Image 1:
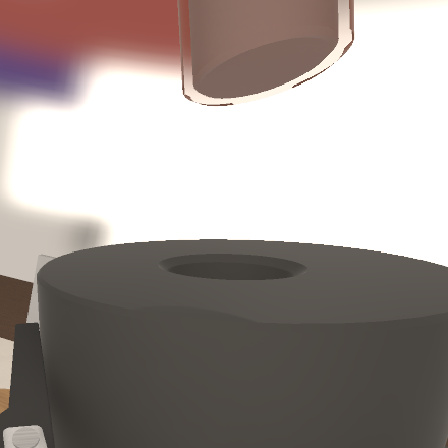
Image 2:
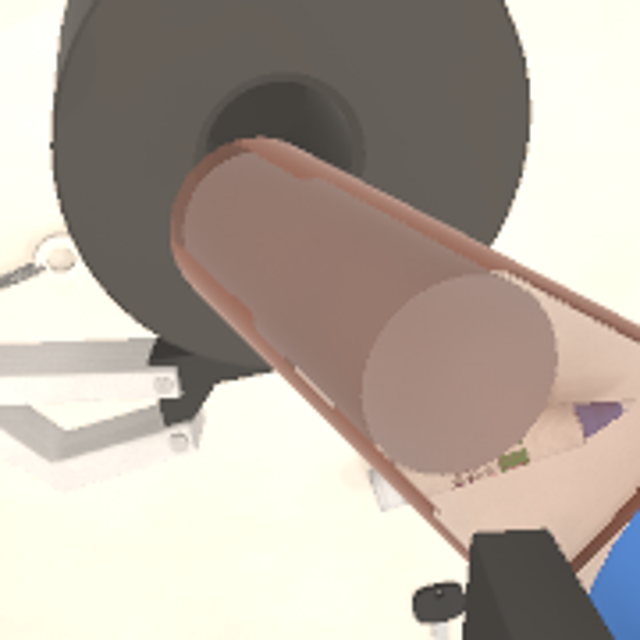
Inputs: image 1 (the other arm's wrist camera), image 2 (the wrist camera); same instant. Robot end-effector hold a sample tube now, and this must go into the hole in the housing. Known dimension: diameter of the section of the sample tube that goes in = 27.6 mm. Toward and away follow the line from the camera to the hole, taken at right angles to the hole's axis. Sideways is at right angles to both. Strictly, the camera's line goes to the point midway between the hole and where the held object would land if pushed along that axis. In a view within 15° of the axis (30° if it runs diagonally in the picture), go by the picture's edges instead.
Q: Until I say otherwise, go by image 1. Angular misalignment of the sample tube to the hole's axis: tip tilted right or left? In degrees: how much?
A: right, 7 degrees
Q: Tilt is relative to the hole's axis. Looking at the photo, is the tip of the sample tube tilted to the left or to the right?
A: To the right.
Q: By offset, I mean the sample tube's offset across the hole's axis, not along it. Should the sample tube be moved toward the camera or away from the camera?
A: away from the camera
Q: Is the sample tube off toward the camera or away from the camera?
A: toward the camera
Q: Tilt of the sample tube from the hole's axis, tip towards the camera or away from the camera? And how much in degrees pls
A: towards, 10 degrees
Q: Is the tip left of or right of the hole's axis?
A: right
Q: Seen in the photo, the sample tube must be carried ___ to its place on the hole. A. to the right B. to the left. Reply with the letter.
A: B
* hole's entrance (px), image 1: (227, 264)
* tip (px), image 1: (260, 76)
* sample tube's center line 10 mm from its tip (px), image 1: (257, 20)
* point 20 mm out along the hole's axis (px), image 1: (235, 178)
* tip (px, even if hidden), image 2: (250, 223)
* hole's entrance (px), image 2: (279, 160)
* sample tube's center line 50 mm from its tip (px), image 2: (369, 311)
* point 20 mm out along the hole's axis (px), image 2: (294, 191)
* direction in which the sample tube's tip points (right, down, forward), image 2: [-0.23, -0.41, 0.88]
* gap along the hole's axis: 38.1 mm
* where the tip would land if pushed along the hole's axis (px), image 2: (228, 160)
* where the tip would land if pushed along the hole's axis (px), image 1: (239, 273)
